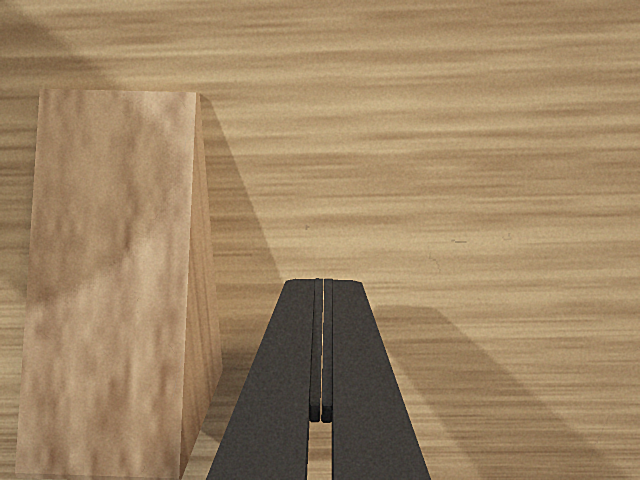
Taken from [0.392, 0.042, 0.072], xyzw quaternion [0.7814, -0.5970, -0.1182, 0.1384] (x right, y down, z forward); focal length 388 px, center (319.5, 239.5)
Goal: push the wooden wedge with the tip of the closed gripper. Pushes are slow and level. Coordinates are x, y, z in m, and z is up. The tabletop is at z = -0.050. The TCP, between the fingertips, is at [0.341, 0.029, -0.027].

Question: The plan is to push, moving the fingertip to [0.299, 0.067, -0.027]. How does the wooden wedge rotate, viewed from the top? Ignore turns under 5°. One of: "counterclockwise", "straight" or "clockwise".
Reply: clockwise

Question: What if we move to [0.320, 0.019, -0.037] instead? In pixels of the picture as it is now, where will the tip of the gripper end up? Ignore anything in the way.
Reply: [337, 332]
